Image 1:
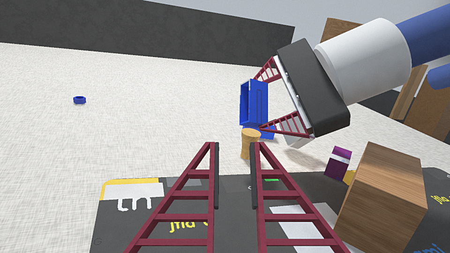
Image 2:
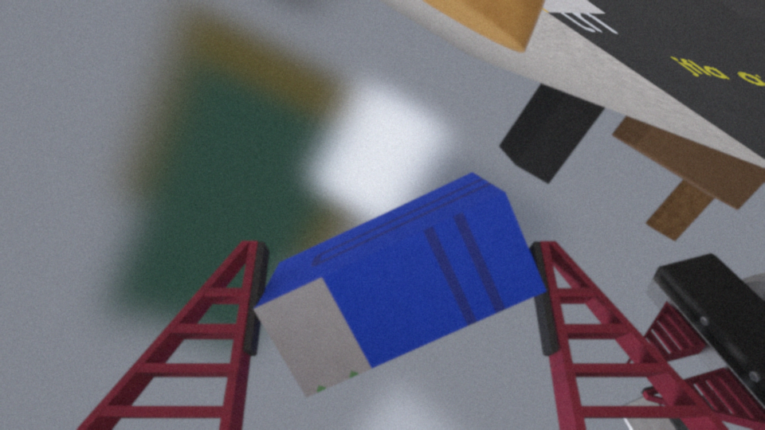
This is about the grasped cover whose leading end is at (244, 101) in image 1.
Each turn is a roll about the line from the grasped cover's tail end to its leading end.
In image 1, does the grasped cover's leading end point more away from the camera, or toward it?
toward

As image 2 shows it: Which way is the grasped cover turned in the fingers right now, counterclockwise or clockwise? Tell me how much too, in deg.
25° counterclockwise

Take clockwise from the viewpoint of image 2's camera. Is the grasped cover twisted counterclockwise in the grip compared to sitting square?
yes
